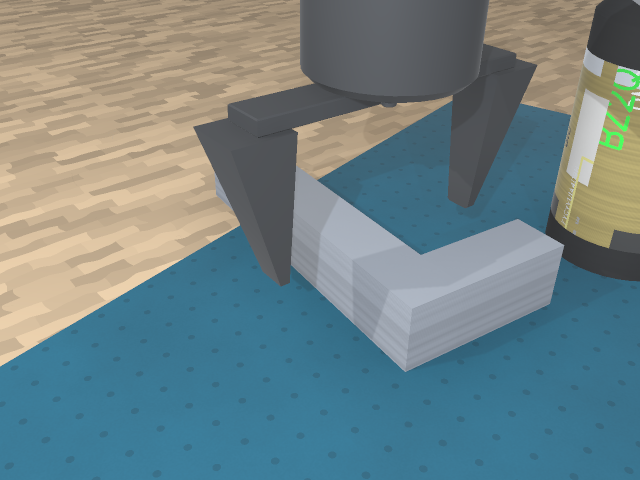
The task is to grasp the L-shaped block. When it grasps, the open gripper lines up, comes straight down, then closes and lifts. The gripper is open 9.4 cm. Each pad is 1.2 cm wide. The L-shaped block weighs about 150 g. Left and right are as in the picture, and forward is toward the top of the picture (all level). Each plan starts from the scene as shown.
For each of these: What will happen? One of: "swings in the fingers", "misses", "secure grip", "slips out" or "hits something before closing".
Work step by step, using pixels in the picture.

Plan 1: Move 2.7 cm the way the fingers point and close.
Open fingertips: [282, 334] and [450, 255]
Their height above the table: 0.8 cm
Way in: clear.
The fingers overlap it by 2.2 cm from their tips.
Width at the pads: 2.6 cm
Once gripped, the pads press on it head-on.
Weight: about 150 g
Center of mass: [355, 242], 2.9 cm horizontally from the middle of where it's gripped
The pads can hold that.
Answer: secure grip

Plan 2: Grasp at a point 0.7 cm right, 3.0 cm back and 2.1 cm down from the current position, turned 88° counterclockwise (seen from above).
Open fingertips: [325, 267] and [490, 400]
Their height above the table: 1.5 cm
Way in: a finger hits the L-shaped block at [324, 237].
Answer: hits something before closing

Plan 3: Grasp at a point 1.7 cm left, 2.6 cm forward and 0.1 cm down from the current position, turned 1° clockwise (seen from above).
Open fingertips: [239, 241] and [411, 180]
Their height above the table: 3.4 cm
Way in: clear.
Between the pads: nothing. They close 0.4 cm short of it.
Answer: misses

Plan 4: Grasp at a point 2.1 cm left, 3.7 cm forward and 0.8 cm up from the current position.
Open fingertips: [233, 208] and [402, 153]
Their height above the table: 4.3 cm
Way in: clear.
Between the pads: nothing. They close 1.3 cm short of it.
Answer: misses
